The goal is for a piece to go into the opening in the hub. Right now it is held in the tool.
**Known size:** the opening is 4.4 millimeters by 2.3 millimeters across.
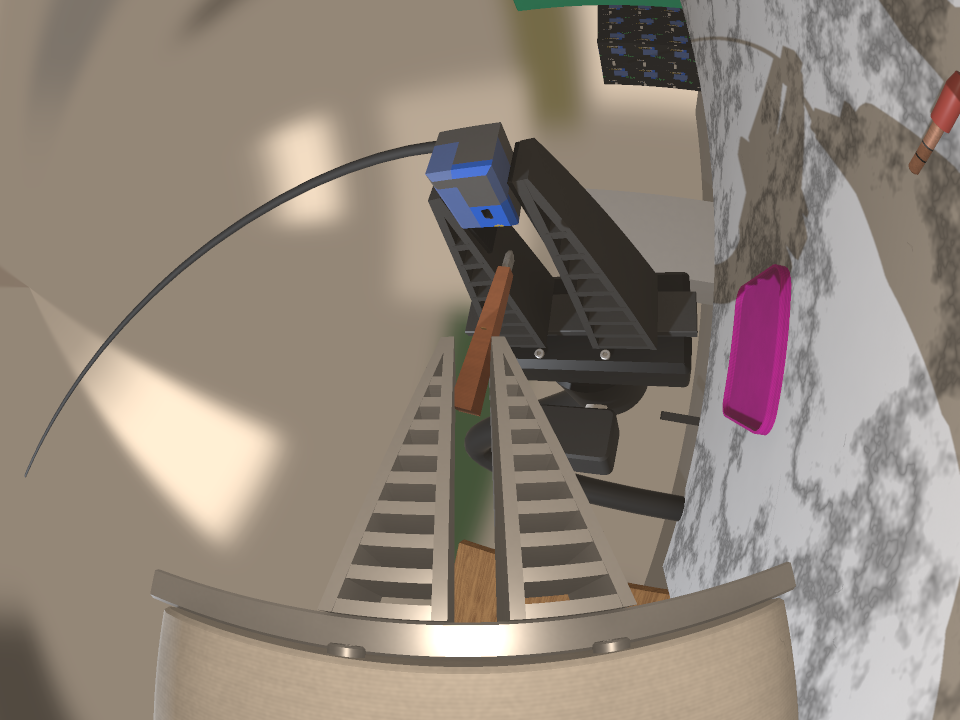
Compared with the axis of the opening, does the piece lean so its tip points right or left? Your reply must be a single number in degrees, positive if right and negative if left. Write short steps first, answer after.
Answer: Tip at (511, 252)
30 mm back along its center line: (480, 356)
If it were straight, that would be at (493, 359)
The difference has a component of 13.1 px left
At about 4.12 px/mm, that's 13.1 / 4.12 = 3.2 mm
Its rear end leans asin(3.2 / 30) = 6° that way, so its tip points right
So: +6
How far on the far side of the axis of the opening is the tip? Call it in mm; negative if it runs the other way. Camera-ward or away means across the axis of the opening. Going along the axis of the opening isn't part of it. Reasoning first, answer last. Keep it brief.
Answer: Tip at (511, 252), opening at (487, 214)
Gap along the axis ≈ 11.6 mm
Pushed straight in, it lands at (516, 218)
Its miss has a component of 0.7 px towards the camera
Scale that way ≈ 2.0 px/mm
Offset = 0.7 / 2.0 = 0.4 mm
So: -0.4
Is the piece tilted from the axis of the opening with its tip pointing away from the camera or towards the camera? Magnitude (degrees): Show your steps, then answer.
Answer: Tip at (511, 252)
30 mm back along its center line: (480, 356)
If it were straight, that would be at (493, 359)
The difference has a component of 0.1 px towards the camera
At about 1.01 px/mm, that's 0.1 / 1.01 = 0.1 mm
Its rear end leans asin(0.1 / 30) = 0° that way
So: 0 degrees
